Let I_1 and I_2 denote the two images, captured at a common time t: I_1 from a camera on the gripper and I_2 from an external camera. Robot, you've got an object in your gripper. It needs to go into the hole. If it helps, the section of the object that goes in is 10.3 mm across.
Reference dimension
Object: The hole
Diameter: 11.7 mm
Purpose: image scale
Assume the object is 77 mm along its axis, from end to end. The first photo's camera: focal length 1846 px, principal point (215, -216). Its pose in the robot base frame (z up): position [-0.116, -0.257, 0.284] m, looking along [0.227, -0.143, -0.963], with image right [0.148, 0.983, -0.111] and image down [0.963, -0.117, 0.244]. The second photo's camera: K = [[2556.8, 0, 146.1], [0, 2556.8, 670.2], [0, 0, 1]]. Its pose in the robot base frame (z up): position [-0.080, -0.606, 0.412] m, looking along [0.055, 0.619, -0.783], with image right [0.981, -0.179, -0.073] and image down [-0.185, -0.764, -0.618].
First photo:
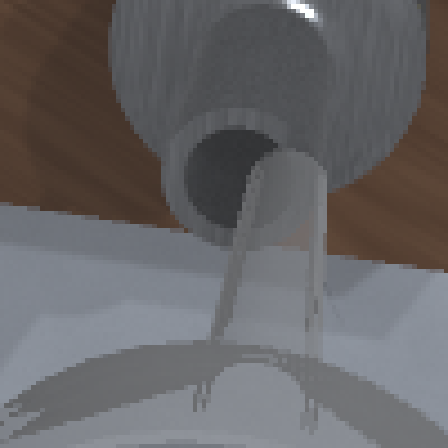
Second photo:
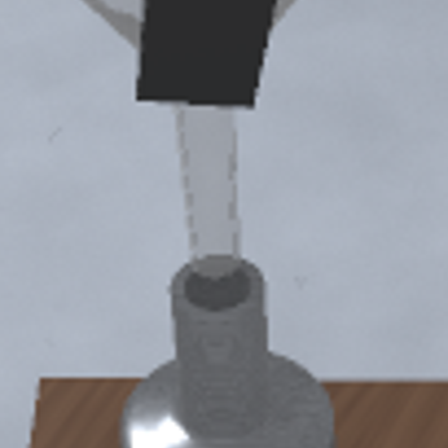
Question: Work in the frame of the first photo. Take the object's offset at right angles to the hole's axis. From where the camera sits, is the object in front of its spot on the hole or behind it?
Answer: in front

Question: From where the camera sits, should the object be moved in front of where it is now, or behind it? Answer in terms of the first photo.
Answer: behind

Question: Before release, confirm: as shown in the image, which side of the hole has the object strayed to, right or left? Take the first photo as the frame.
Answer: Right

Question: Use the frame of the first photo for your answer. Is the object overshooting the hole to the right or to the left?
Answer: right
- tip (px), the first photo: (288, 186)
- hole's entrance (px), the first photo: (239, 179)
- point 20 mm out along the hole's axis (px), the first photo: (218, 275)
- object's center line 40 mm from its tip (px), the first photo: (255, 406)
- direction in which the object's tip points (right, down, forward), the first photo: [0.11, -0.24, 0.96]
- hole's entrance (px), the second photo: (217, 287)
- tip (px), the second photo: (215, 261)
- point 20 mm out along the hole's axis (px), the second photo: (211, 198)
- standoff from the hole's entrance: 1 mm
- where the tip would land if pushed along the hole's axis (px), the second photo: (215, 266)
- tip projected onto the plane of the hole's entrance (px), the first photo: (289, 181)
